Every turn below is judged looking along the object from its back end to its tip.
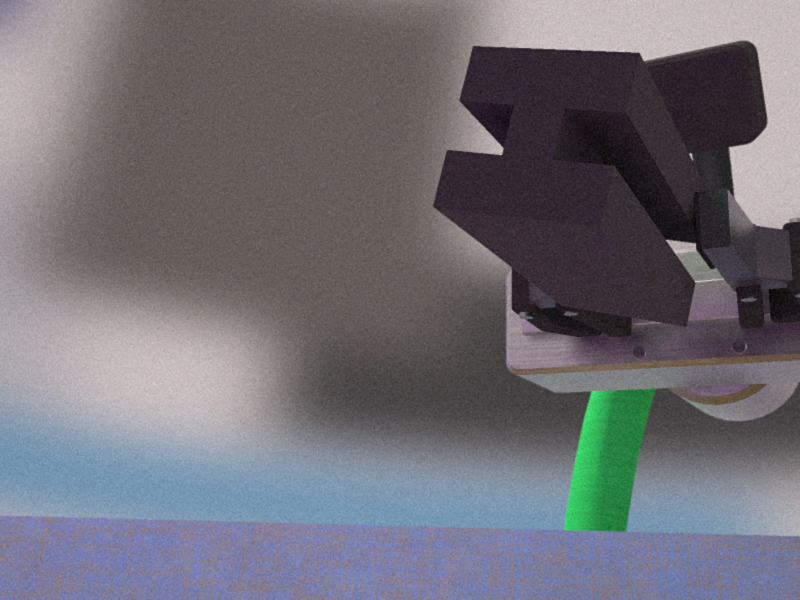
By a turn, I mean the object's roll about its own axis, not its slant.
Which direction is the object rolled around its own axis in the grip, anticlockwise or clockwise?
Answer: anticlockwise
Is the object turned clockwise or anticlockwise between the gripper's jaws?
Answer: anticlockwise
